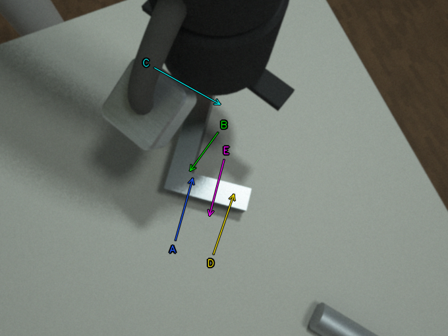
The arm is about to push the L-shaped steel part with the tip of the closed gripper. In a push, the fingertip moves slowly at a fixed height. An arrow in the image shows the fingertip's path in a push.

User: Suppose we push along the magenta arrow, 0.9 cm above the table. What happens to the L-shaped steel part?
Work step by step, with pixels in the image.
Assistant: The push goes from (224, 159) to (209, 215).
In the image, it goes mostly down.
The center of mass is at (200, 154).
The push's line passes right of the center of mass.
Pushing down, right of the center of mass, turns it clockwise.
Answer: It slides, and turns clockwise by about 20° (seen from above).
